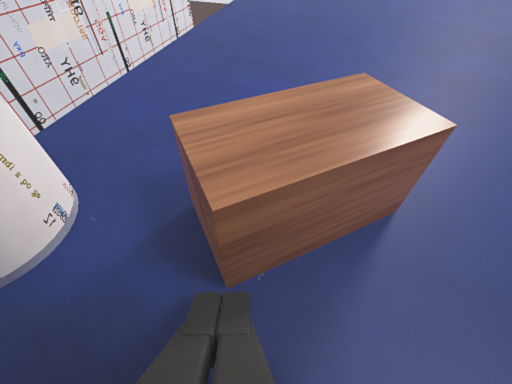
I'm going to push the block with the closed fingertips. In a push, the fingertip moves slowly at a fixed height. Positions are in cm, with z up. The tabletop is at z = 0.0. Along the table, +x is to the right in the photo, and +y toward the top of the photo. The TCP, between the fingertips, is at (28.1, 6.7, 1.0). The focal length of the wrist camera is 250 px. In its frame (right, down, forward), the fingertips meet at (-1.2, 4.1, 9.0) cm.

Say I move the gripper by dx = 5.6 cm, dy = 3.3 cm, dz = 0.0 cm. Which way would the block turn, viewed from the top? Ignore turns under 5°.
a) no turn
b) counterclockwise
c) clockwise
a

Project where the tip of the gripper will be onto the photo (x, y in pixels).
(353, 229)

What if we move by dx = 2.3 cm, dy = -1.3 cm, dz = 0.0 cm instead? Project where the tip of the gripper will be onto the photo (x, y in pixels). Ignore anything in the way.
(290, 349)

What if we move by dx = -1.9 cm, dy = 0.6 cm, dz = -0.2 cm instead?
(175, 292)

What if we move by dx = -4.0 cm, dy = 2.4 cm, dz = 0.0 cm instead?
(132, 246)
